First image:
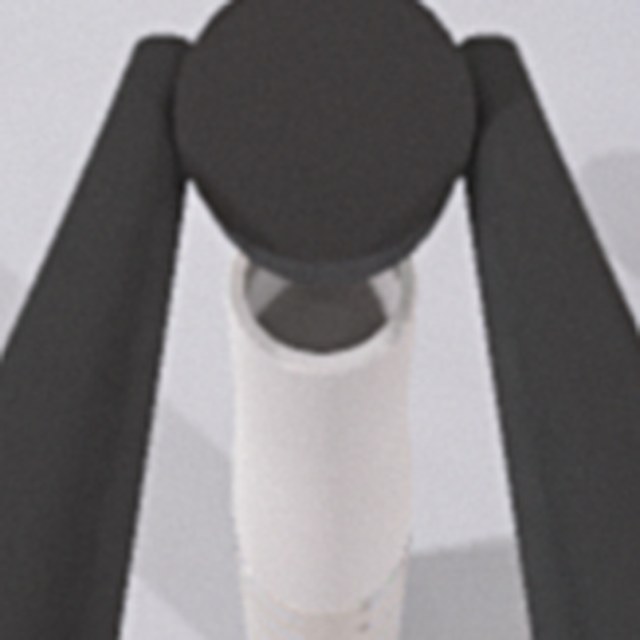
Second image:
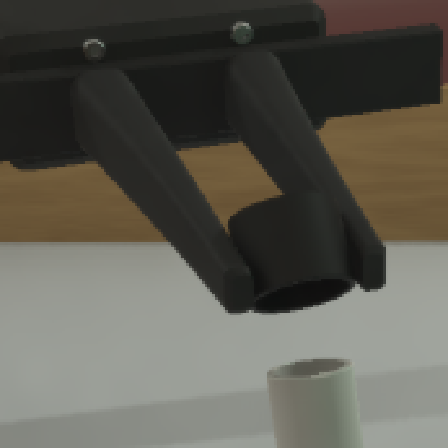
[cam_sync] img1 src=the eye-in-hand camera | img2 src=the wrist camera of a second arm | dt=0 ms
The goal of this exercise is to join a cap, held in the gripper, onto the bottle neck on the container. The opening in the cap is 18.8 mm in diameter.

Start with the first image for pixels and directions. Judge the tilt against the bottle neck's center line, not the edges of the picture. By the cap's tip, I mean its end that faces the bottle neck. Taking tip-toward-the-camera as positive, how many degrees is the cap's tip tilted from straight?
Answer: -25 degrees
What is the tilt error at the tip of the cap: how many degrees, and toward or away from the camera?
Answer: 25° away from the camera
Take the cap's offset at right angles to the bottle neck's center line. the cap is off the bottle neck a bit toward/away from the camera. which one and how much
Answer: away, 3 mm
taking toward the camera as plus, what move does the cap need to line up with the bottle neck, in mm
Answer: +3 mm
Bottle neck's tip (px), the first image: x=322, y=281
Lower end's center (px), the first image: x=326, y=152
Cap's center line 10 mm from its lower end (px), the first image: x=325, y=126
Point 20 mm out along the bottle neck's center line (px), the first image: x=321, y=145
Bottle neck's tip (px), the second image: x=309, y=367
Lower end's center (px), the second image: x=302, y=295
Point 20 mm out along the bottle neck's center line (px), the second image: x=295, y=264
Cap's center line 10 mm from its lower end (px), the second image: x=289, y=244
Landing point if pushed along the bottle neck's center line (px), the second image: x=312, y=371
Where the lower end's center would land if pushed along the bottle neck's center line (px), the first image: x=326, y=248
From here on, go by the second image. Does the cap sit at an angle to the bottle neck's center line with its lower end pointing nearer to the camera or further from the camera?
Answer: Nearer
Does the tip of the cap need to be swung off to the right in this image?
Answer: No.
